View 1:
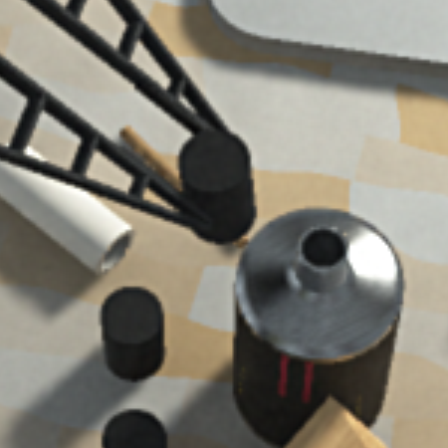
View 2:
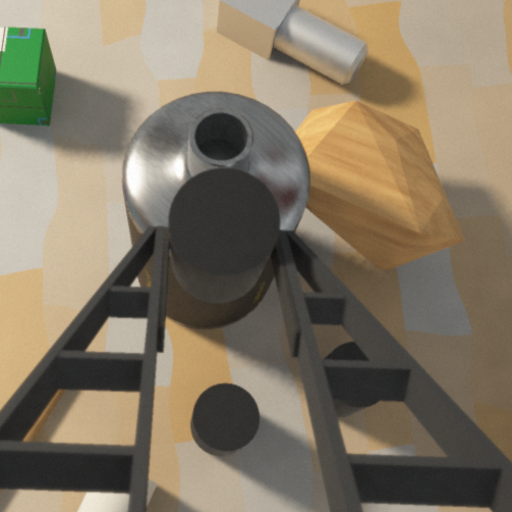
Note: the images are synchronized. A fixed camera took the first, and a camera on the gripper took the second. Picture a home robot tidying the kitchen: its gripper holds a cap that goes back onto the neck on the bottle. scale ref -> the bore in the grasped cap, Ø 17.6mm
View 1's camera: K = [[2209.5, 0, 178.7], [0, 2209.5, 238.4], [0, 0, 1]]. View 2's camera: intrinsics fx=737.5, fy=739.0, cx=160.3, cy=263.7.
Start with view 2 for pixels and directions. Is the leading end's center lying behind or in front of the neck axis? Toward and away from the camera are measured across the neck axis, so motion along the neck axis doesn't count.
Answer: In front

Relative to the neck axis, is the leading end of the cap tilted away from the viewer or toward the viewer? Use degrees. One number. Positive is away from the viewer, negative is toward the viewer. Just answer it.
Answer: 5

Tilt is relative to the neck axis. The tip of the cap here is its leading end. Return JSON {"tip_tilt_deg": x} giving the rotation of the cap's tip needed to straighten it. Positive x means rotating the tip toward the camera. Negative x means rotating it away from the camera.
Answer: {"tip_tilt_deg": 5}
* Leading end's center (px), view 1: x=221, y=214
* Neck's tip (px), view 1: x=323, y=248
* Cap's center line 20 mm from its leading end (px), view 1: x=216, y=180
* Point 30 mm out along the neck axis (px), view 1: x=328, y=201
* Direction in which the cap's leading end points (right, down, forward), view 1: [0.09, 0.49, 0.87]
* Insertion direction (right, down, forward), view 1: [0.01, 0.46, 0.89]
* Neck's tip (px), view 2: x=221, y=136
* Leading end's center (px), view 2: x=216, y=258
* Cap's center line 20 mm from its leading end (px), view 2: x=221, y=236
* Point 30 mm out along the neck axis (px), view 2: x=230, y=69
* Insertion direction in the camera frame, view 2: [0.02, 0.30, 0.95]
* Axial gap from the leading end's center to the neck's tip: 2.1 mm
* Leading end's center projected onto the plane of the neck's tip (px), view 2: x=216, y=261
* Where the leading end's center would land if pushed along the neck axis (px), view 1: x=221, y=217
